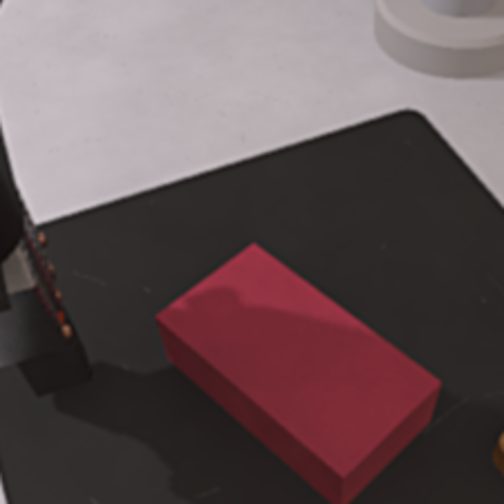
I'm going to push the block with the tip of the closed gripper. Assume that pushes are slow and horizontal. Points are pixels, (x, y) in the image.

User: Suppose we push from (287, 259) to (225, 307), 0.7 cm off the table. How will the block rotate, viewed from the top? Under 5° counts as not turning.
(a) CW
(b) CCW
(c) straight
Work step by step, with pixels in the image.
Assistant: In the image, it goes mostly left.
The center of mass is at (294, 369). Projected to the push's height, it's at (295, 380).
The push's line passes above the center of mass.
Pushing left, above the center of mass, turns it counterclockwise.
Answer: b
